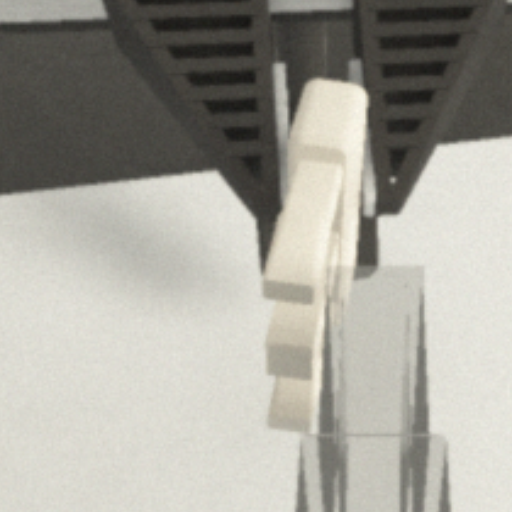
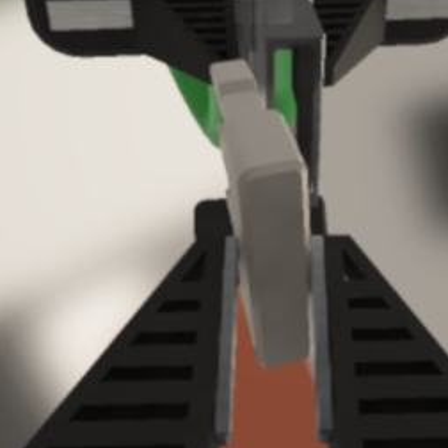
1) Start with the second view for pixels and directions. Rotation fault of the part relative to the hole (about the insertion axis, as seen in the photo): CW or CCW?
CCW
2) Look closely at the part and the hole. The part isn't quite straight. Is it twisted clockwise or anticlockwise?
anticlockwise
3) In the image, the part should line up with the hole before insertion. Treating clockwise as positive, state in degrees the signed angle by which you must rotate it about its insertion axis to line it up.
+4°
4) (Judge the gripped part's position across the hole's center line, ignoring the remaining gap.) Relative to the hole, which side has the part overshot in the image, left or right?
Left
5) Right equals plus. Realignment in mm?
11.5 mm
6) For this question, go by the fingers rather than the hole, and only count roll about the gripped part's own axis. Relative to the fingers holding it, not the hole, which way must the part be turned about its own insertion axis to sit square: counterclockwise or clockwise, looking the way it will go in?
Clockwise
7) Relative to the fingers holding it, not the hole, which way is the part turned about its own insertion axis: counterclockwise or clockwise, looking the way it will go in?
Counterclockwise
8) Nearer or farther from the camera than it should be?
nearer
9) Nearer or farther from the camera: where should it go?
farther
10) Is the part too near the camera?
Yes
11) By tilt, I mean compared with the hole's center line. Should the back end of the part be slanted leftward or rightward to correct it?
It should be slanted leftward.
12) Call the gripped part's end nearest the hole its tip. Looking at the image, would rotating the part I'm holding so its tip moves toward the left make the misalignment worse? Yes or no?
Yes
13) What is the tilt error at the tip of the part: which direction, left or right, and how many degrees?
Left, 7°
